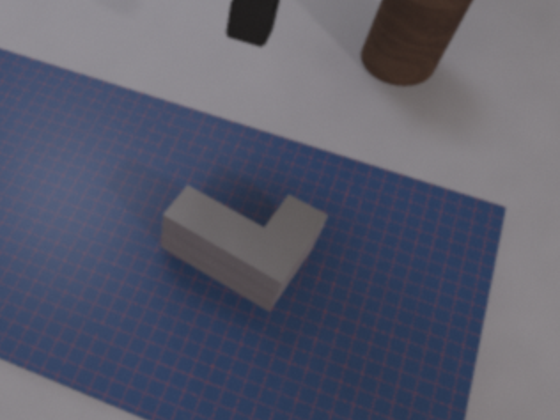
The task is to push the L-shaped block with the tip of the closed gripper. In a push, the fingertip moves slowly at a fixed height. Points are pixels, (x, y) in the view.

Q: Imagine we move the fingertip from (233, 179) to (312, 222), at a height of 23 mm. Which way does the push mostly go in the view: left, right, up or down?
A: right

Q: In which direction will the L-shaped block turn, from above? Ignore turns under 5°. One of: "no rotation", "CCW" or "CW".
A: CW
